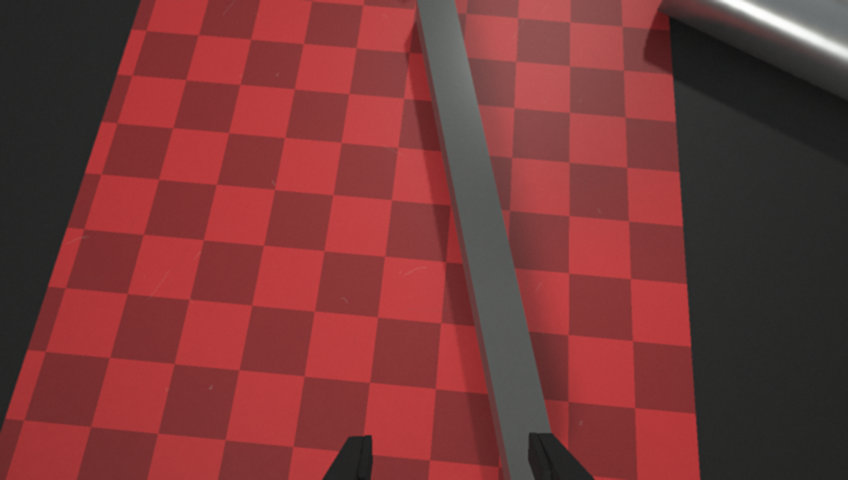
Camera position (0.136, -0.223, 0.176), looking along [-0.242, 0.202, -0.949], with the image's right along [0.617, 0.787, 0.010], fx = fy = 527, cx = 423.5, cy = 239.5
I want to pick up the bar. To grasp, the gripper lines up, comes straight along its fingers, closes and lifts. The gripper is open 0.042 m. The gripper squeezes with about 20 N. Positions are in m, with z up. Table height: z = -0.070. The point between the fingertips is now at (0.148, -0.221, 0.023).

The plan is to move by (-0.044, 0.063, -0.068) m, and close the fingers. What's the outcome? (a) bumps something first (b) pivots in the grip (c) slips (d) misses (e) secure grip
d
